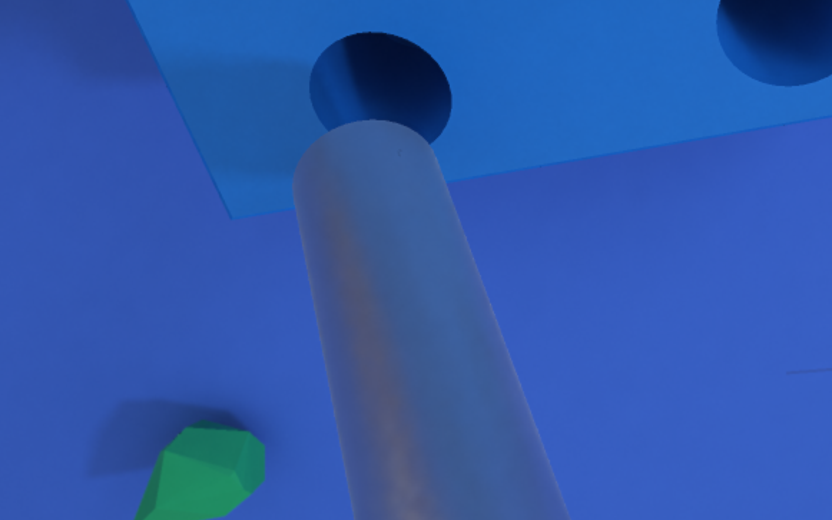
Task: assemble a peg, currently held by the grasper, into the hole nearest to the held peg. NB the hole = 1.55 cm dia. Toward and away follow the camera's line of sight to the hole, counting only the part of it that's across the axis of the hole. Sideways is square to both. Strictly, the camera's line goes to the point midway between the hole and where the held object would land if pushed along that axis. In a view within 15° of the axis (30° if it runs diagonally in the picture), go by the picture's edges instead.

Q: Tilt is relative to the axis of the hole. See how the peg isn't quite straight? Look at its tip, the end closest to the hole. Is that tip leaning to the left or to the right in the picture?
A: Left

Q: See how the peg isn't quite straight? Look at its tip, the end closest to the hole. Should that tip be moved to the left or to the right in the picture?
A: Right

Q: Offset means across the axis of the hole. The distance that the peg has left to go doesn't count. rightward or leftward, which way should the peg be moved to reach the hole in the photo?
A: leftward

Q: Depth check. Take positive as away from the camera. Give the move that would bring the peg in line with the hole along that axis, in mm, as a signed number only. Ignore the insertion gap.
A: -3.2

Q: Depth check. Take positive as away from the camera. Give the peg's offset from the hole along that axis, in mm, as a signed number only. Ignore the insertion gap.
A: +3.2
